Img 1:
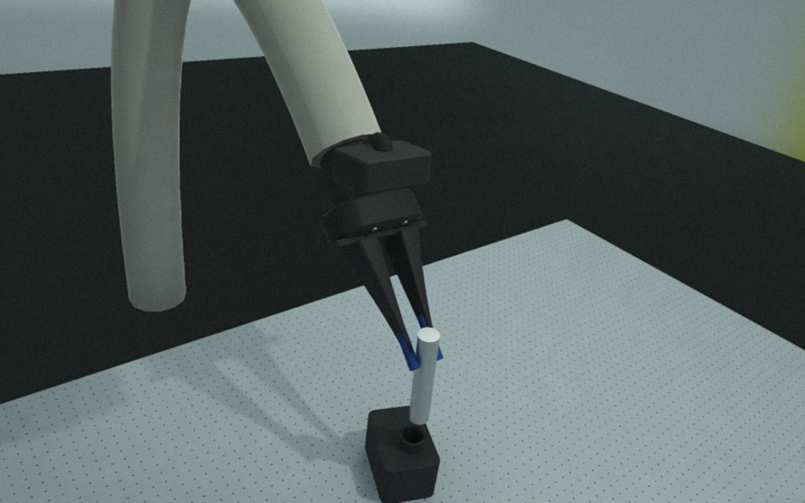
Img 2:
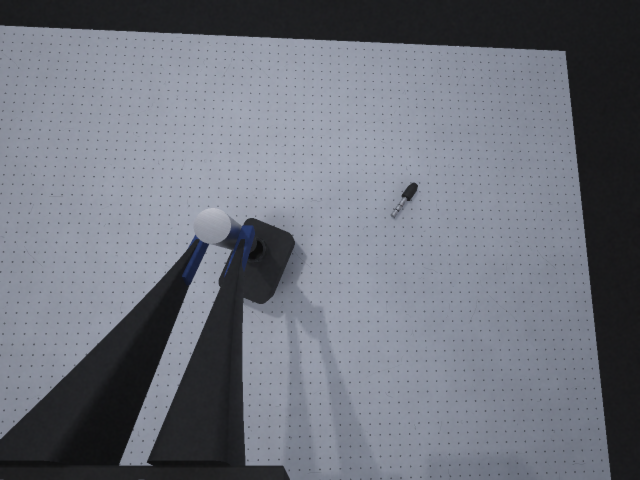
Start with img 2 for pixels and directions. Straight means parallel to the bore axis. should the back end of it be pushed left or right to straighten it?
left
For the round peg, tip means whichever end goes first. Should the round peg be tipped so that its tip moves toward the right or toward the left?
Its tip should move toward the right.
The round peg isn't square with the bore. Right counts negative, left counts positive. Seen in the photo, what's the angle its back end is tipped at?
-3°
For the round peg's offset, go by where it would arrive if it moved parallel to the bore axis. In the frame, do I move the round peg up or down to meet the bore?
down
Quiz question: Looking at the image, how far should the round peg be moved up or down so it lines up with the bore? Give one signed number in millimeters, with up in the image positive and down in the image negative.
-3.9 mm
